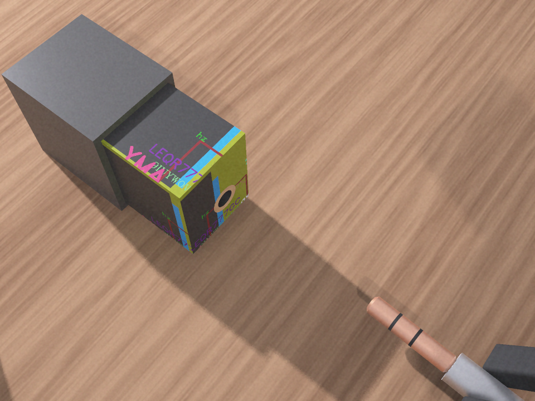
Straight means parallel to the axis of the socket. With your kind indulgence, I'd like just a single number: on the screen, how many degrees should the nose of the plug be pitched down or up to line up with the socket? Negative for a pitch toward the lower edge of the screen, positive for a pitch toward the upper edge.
-3°
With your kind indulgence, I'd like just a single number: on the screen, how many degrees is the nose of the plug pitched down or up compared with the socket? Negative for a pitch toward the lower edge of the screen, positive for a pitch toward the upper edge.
+3°
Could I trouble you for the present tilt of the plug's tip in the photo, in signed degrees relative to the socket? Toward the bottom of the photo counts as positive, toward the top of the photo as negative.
-3°
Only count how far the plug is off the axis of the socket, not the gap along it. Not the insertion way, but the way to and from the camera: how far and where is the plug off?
4.9 mm too far from the camera
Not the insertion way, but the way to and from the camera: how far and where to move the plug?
4.9 mm closer to the camera
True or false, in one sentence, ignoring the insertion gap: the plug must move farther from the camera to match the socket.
False, it must not move farther from the camera.
